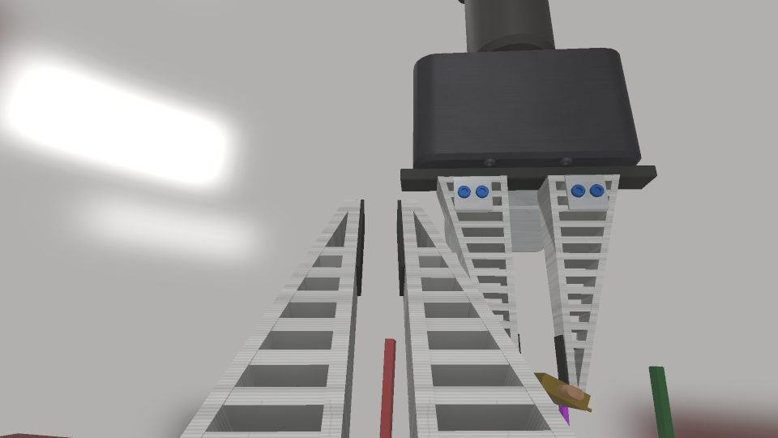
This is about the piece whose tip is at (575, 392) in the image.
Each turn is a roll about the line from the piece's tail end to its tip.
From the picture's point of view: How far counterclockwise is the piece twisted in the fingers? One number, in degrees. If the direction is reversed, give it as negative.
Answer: -25.2
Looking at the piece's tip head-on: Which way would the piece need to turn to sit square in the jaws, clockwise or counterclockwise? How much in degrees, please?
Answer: 25.2 degrees counterclockwise
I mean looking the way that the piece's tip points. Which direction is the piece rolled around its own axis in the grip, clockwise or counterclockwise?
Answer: counterclockwise
